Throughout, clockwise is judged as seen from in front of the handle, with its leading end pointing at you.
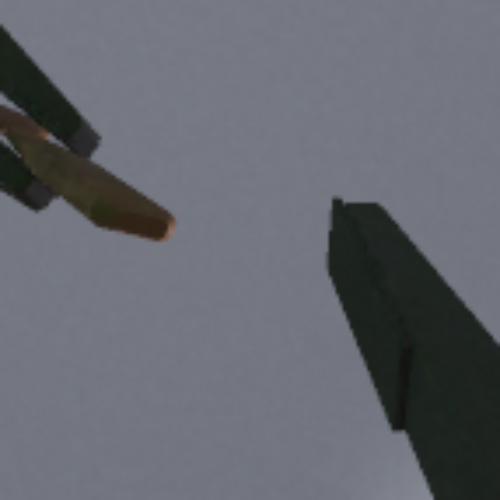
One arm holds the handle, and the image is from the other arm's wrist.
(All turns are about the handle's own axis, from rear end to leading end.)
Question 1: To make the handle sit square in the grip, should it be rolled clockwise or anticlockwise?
clockwise
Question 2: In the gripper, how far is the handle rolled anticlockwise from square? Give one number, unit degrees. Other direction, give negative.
26
